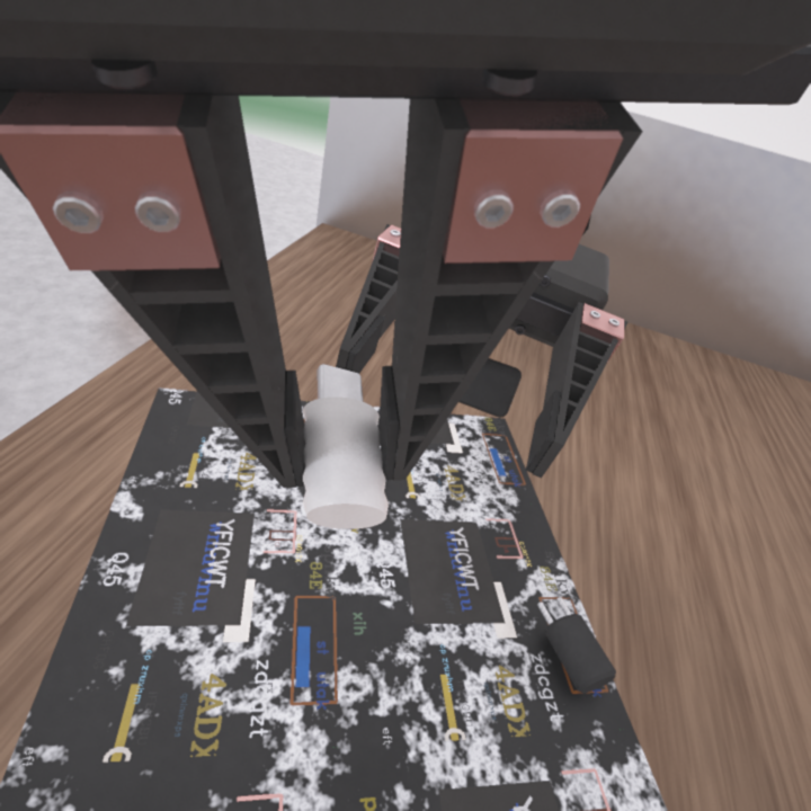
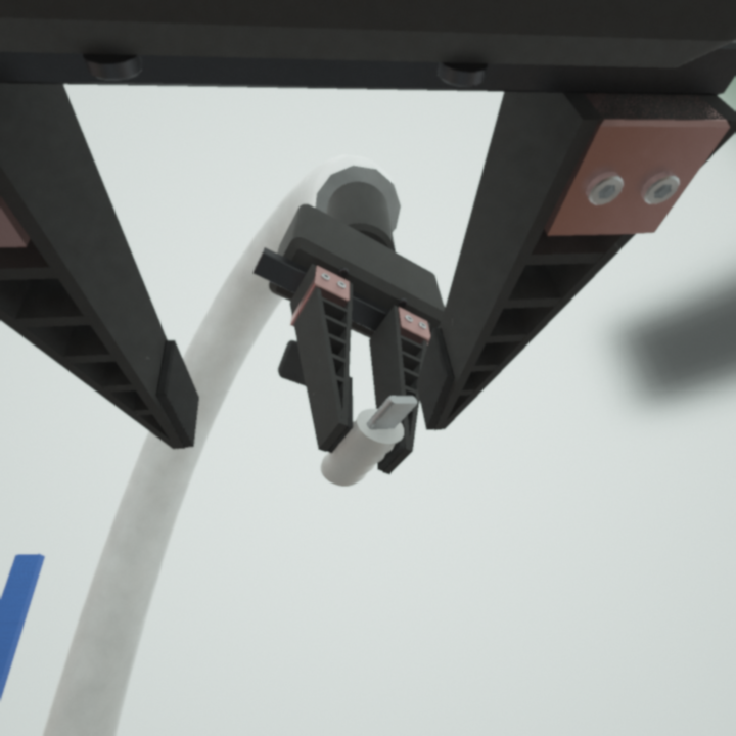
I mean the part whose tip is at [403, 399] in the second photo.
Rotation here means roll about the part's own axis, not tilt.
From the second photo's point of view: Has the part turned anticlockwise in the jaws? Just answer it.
Yes
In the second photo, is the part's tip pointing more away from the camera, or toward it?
Toward
